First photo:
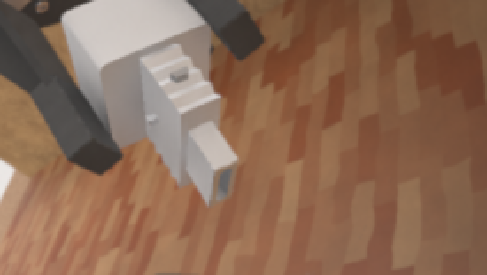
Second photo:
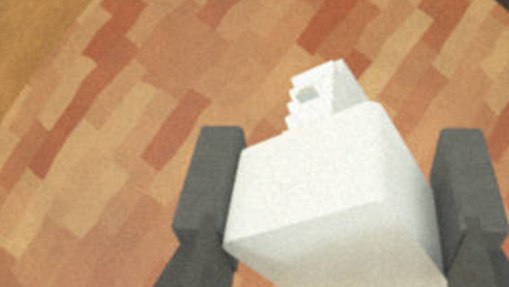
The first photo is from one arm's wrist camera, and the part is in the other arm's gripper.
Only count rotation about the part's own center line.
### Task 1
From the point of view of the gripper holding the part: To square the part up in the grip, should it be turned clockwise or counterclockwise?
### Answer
Clockwise
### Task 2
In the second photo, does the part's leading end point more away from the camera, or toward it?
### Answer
Away
